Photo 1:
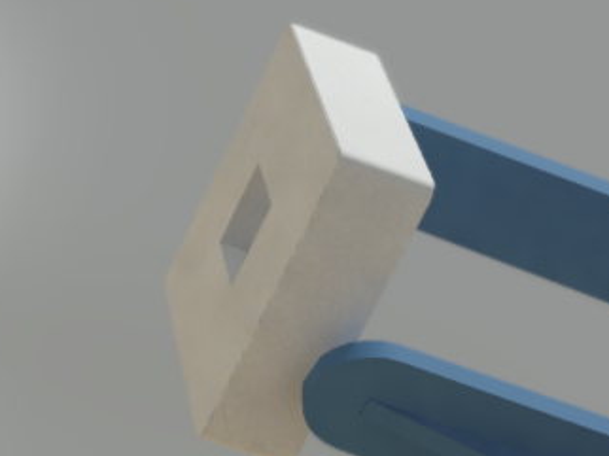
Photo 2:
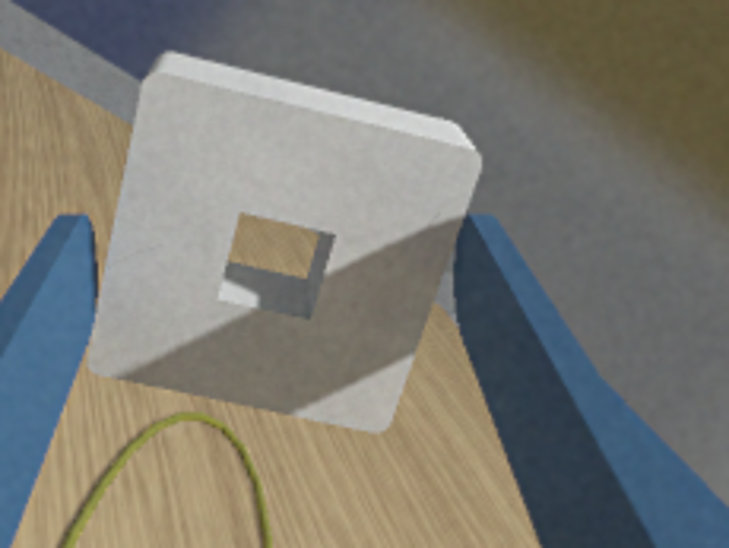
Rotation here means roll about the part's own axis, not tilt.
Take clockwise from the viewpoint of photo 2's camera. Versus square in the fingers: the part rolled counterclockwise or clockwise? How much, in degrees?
clockwise, 14 deg
